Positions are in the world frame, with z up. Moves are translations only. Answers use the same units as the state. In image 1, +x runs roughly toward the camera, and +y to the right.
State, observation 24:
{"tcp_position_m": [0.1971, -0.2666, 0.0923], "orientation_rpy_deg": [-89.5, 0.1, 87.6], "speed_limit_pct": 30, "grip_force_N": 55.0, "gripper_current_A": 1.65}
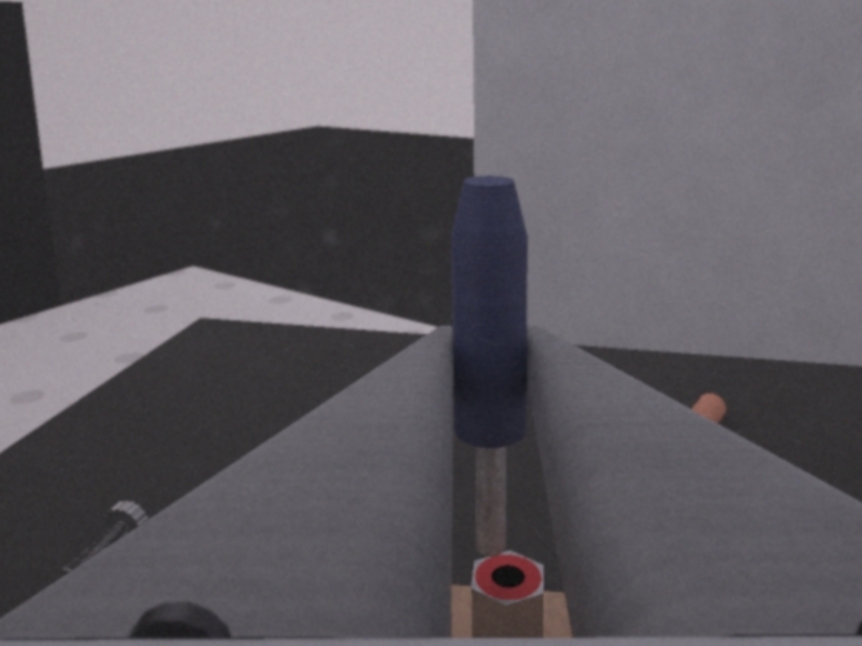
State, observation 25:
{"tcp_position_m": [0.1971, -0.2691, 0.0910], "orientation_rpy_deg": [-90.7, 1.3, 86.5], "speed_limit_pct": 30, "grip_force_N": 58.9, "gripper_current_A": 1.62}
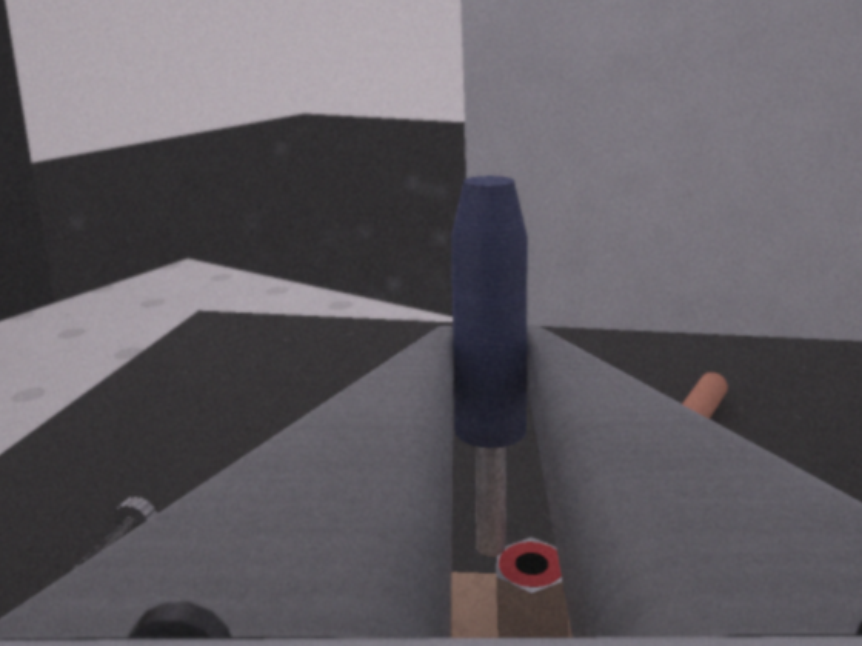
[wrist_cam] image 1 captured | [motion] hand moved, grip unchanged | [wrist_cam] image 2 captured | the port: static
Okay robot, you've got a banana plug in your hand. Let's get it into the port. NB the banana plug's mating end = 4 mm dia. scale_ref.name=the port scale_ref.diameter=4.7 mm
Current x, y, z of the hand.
[0.1971, -0.2691, 0.0910]
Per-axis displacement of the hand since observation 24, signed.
[0.0000, -0.0025, -0.0013]
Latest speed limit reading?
30%
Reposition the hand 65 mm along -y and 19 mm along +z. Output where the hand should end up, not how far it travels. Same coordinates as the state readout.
[0.1971, -0.3341, 0.1100]
